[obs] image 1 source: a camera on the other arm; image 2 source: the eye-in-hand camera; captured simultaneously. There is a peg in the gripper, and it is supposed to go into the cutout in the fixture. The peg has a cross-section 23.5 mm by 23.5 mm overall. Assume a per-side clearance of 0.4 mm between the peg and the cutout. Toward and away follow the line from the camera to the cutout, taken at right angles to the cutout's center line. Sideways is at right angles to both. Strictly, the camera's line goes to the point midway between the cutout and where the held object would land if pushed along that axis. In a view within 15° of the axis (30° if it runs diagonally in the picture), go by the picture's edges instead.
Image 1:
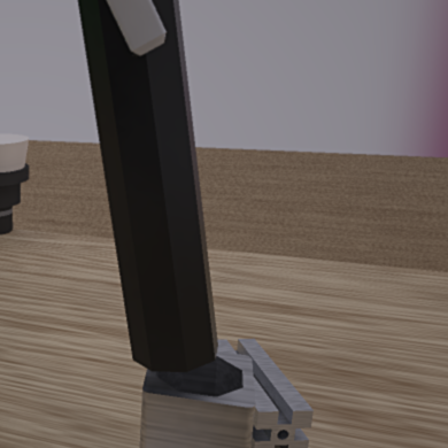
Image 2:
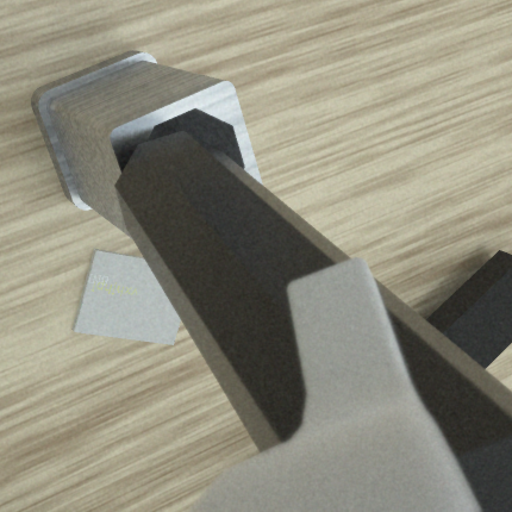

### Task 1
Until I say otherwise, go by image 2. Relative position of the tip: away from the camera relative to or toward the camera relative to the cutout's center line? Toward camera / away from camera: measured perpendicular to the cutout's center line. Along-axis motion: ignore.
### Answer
Toward
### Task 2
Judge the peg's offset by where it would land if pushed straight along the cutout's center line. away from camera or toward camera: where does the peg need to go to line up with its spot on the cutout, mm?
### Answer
away from camera, 4.4 mm
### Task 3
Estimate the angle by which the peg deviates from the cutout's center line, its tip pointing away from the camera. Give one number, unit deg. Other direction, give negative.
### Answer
7
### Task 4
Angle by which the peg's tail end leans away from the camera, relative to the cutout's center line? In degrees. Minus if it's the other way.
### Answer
-7
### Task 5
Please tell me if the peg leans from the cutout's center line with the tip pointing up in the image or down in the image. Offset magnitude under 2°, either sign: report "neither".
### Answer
Up
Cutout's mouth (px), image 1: [199, 373]
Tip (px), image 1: [175, 352]
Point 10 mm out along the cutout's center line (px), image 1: [201, 342]
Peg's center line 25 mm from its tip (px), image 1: [164, 272]
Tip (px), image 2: [174, 190]
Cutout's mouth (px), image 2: [191, 168]
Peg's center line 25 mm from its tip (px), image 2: [208, 229]
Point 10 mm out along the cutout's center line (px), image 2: [212, 178]
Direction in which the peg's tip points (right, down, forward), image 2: [-0.24, -0.27, 0.93]
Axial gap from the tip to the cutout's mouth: 6.0 mm
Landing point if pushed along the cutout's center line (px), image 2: [163, 183]
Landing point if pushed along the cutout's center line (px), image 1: [174, 370]
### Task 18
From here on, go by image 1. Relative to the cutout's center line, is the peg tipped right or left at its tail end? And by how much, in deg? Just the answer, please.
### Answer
10° left
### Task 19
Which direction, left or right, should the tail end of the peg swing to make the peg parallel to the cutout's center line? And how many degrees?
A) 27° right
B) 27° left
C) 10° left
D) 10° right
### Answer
D
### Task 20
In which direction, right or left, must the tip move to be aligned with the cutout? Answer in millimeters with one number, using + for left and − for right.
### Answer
-7.2
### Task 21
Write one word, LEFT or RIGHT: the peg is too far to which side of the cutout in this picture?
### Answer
LEFT
